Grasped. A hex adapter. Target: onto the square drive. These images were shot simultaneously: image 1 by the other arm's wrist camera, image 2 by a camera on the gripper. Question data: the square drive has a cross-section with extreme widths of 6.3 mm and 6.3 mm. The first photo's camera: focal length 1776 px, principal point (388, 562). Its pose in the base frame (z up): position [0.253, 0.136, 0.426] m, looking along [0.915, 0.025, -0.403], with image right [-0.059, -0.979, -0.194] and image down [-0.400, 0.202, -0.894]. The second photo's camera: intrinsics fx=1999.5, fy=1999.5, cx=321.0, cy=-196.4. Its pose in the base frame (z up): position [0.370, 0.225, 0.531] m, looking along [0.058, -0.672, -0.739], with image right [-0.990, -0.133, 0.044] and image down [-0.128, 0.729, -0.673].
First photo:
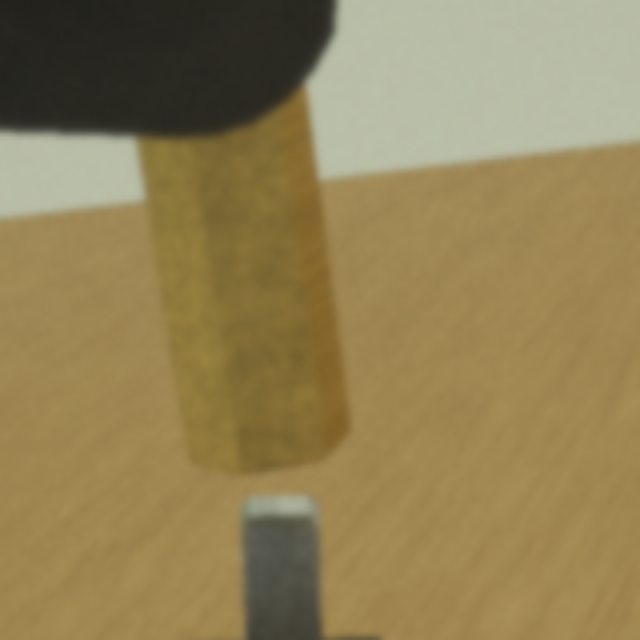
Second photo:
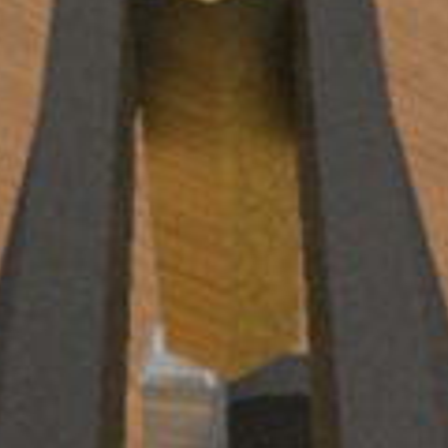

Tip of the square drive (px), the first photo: (279, 504)
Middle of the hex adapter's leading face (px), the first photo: (271, 449)
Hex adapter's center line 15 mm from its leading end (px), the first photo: (242, 255)
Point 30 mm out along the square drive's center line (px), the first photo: (267, 120)
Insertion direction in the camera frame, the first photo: [0.01, 0.94, 0.34]
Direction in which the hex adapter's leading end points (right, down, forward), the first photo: [0.12, 0.93, 0.35]
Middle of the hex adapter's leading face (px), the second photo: (231, 314)
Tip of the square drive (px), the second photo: (181, 350)
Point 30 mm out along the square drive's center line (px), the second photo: (167, 95)
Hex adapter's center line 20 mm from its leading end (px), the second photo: (222, 165)
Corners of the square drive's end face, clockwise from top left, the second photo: (156, 323), (216, 328), (206, 379), (144, 373)
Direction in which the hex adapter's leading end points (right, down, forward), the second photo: [0.00, 0.74, 0.68]
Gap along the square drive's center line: 5.9 mm
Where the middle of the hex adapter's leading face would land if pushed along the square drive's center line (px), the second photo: (232, 360)
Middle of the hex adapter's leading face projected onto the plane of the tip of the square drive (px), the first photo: (274, 523)

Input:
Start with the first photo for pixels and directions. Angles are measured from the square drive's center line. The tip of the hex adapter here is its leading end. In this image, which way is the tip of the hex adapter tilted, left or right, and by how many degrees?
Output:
Right, 6 degrees

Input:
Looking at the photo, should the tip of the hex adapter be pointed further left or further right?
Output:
It should be pointed further left.

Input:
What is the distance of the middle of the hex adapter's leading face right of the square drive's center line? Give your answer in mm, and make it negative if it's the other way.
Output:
-0.5

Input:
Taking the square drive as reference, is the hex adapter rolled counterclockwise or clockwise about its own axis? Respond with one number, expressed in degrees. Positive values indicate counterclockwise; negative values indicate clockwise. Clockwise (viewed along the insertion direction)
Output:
-20

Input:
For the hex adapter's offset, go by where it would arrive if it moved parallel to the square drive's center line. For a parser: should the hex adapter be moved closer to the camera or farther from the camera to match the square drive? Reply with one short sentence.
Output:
It should be moved farther from the camera.

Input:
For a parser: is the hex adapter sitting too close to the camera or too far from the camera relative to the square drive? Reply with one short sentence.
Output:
It is too close to the camera.
